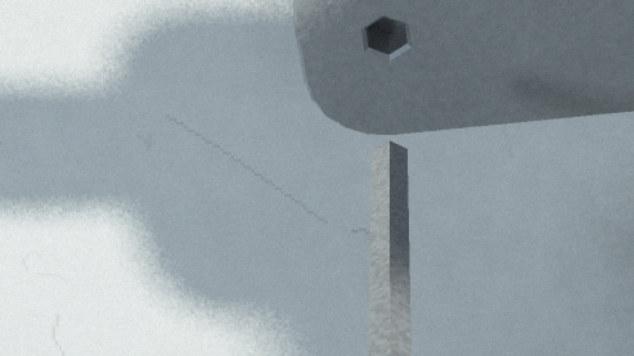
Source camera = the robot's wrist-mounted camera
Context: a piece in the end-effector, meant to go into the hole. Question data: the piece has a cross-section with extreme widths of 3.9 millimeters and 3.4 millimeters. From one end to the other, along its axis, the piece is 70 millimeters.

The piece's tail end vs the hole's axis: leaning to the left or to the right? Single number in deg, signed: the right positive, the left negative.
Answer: -1
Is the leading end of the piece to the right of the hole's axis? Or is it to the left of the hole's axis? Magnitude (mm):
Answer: 0.0 mm
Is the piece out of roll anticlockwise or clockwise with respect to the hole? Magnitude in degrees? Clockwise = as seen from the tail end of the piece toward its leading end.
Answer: Clockwise, 6°
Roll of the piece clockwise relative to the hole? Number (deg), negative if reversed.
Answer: 6
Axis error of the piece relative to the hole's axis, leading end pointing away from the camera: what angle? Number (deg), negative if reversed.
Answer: 4
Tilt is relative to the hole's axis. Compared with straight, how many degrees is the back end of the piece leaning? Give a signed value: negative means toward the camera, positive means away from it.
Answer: -4°
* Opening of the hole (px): (386, 38)
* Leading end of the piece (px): (389, 156)
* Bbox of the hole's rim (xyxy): [365, 20, 407, 56]
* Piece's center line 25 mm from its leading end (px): (390, 328)
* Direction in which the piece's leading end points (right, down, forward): [-0.02, -0.63, 0.77]
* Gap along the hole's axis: 19.8 mm
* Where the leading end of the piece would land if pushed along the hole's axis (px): (386, 38)
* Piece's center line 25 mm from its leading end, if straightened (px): (394, 342)
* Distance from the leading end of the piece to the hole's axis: 0.0 mm
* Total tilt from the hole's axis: 4°
